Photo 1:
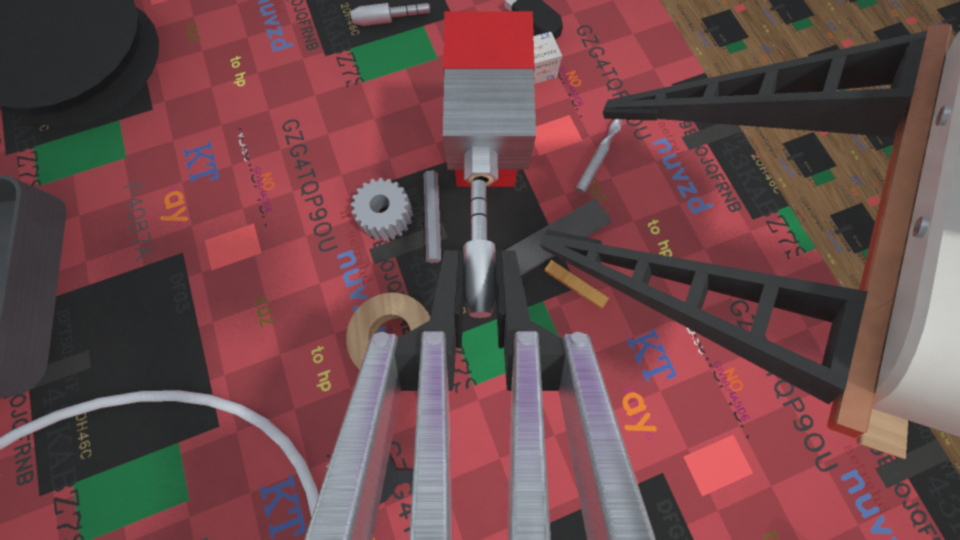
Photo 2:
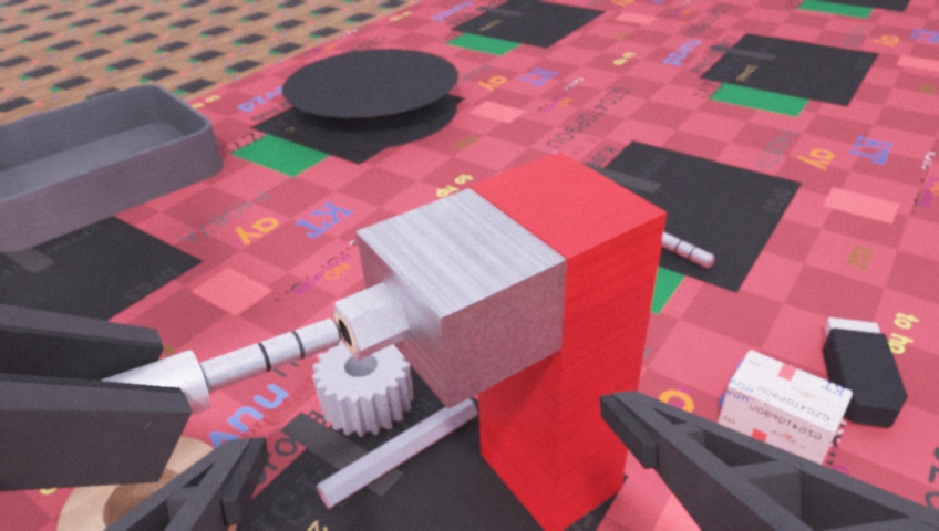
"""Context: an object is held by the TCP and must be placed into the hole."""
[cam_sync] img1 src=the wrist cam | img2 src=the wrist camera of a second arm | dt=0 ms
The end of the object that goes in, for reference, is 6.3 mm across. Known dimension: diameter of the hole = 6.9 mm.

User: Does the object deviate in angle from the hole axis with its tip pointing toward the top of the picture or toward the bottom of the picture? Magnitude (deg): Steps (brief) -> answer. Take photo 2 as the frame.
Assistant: Tip at [337, 331]
30 mm back along its center line: [200, 380]
If it were straight, that would be at [203, 390]
The difference has a component of 10.7 px toward the top of the picture
At about 4.93 px/mm, that's 10.7 / 4.93 = 2.2 mm
Its back end leans asin(2.2 / 30) = 4° that way, so its tip points toward the bottom of the picture
=> 4 degrees down

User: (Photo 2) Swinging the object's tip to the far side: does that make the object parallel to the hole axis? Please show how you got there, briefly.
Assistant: If it were straight, the object would be seen about 77° from end-on
It's seen about 72° from end-on
Its back end leans 77 - 72 = 5° to the near side, so its tip points to the far side
=> no

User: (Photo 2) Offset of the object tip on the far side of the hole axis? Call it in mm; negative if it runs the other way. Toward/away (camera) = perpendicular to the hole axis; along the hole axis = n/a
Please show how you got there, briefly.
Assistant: Photo 2: tip at [337, 331], hole at [345, 332]
Photo 1: tip at [478, 182], hole at [481, 179]
Let g be the gap along the axis, d the offset away from photo 2's camera, and s the offset downward in photo 2
s ≈ -1.0 mm
In photo 2 it looks 1.5 mm out along the axis: 0.97 g + 0.23 d = 1.5
In photo 1 it looks -1.1 mm across the axis (right is positive): -0.74 d + 0.68 s = -1.1
Solving: g = 1.4 mm, d = 0.6 mm
=> 0.6

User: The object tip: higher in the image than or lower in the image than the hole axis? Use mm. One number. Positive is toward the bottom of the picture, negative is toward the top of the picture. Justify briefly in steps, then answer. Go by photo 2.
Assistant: Tip at [337, 331], hole at [345, 332]
Gap along the axis ≈ 1.4 mm
Pushed straight in, it lands at [343, 328]
Its miss has a component of 4.6 px toward the top of the picture
Scale that way ≈ 4.47 px/mm
Offset = 4.6 / 4.47 = 1.0 mm
=> -1.0
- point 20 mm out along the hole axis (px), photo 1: [481, 223]
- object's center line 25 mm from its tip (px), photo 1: [479, 235]
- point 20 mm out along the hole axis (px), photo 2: [259, 371]
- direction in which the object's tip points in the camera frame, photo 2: [0.82, -0.28, 0.50]
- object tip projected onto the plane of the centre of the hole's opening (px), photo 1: [478, 179]

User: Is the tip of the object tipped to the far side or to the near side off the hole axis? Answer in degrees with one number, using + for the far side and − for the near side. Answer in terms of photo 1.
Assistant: 6

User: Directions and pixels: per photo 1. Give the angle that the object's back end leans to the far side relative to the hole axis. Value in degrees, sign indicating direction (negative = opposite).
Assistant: -6
